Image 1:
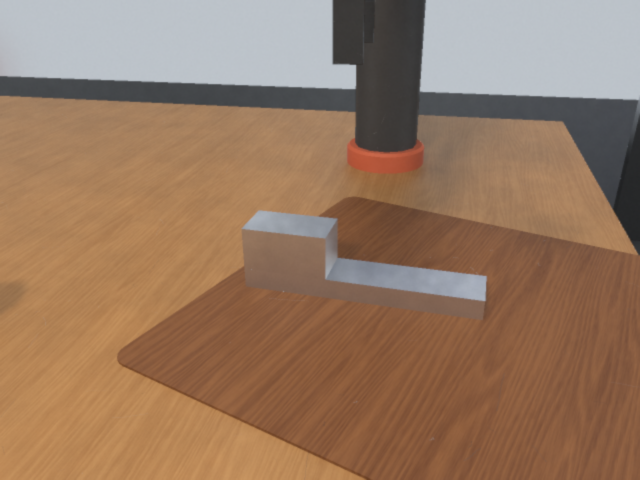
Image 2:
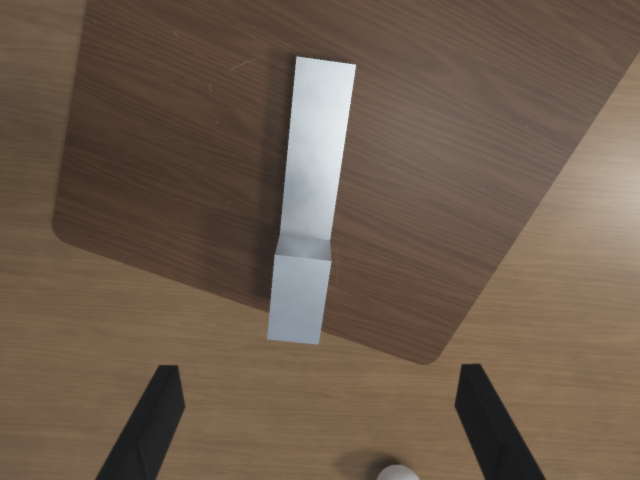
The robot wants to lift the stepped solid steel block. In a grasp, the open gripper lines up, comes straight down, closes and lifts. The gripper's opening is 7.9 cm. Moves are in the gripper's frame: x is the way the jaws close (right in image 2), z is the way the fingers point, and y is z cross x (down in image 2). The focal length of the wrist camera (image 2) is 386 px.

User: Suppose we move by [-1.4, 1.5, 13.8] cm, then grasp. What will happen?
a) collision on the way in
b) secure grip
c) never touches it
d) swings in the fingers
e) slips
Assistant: b

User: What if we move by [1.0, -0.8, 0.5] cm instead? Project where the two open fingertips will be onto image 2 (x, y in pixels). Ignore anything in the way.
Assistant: [217, 352] and [489, 351]

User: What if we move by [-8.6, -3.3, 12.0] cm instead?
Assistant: [87, 177] and [233, 176]

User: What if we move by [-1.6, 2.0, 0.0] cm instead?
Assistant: [138, 436] and [396, 435]

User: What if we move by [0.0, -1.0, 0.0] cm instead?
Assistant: [177, 356] and [462, 355]
